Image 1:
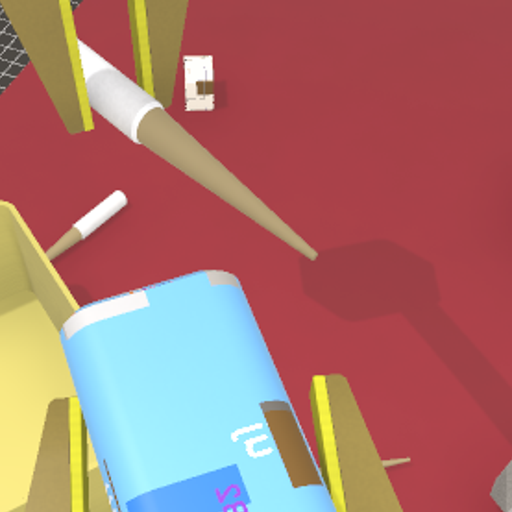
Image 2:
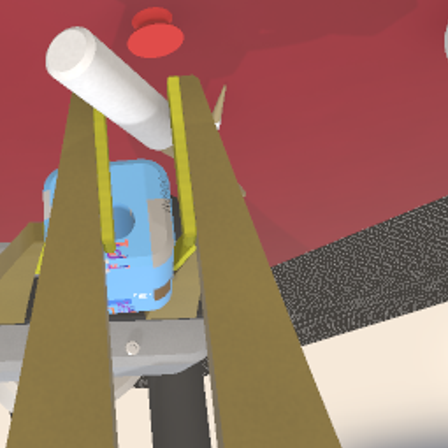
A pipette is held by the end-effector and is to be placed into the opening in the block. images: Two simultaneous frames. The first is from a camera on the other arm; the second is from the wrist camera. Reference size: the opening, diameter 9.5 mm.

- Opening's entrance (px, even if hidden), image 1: (159, 316)
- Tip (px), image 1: (314, 256)
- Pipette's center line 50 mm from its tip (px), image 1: (134, 112)
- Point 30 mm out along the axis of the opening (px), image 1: (113, 190)
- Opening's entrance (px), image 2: (115, 220)
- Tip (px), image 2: (243, 193)
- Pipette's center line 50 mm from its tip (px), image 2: (152, 120)
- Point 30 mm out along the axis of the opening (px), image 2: (107, 175)
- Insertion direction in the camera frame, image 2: [0.07, 0.37, 0.93]
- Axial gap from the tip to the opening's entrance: 4.5 mm
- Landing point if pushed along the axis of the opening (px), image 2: (241, 200)
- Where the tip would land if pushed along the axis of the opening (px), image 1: (323, 275)
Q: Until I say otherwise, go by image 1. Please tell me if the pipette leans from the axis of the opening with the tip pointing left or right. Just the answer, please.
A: Right
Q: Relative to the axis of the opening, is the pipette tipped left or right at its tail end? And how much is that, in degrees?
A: Left, 24 deg
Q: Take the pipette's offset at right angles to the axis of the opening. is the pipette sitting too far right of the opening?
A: yes
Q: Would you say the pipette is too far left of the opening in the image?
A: No
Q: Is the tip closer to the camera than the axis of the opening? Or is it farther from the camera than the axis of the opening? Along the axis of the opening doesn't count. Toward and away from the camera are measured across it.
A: Farther
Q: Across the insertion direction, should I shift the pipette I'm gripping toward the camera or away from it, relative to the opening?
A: I should shift it toward the camera.
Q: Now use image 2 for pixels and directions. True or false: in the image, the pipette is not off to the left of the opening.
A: True
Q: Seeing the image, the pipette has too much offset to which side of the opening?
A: The right
